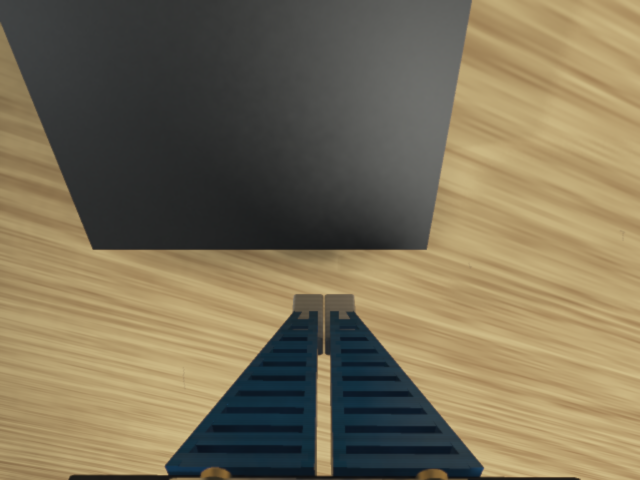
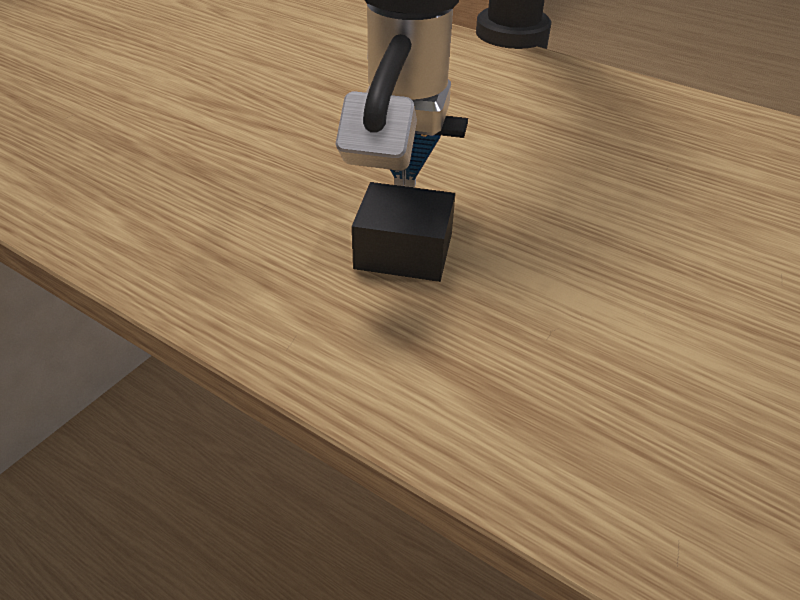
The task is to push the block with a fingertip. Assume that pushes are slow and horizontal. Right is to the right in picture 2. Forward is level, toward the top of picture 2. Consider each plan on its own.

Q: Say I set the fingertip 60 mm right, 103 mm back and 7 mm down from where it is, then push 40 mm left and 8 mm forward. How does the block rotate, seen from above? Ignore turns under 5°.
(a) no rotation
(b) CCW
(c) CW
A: c

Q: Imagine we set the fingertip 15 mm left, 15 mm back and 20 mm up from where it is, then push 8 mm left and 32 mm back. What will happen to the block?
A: It slides, and turns counterclockwise by about 15° (seen from above).

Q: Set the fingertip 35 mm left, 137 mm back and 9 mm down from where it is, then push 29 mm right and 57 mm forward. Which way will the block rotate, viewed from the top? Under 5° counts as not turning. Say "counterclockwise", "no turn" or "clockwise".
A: no turn

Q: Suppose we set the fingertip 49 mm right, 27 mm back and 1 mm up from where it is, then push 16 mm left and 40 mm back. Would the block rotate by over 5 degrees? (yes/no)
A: yes

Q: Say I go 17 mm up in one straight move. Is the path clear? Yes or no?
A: Yes

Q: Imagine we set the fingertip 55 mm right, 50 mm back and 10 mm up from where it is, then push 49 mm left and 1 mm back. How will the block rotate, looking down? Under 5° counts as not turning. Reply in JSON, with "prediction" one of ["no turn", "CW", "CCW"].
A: {"prediction": "CCW"}

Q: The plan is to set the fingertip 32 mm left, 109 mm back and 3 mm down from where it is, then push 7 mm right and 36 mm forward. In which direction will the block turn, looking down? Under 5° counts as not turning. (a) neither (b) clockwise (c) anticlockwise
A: b

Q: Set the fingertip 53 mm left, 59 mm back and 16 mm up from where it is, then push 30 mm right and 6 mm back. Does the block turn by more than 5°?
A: No

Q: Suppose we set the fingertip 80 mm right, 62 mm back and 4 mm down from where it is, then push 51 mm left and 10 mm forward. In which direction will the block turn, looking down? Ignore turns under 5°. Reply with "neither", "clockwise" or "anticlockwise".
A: anticlockwise

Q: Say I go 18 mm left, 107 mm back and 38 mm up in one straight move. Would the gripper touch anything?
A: Yes

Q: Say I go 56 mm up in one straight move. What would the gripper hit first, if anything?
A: Nothing

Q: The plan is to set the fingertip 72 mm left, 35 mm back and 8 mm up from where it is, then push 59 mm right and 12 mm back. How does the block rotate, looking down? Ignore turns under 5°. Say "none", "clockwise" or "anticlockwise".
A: clockwise

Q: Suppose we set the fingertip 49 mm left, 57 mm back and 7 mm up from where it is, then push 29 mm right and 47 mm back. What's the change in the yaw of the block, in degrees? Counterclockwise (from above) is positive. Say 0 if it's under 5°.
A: 34

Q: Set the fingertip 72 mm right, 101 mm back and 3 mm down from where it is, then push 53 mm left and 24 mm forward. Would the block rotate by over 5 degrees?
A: No

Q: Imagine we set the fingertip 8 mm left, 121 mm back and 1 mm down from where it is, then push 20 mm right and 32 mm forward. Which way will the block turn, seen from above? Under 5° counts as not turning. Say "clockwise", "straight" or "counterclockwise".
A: counterclockwise
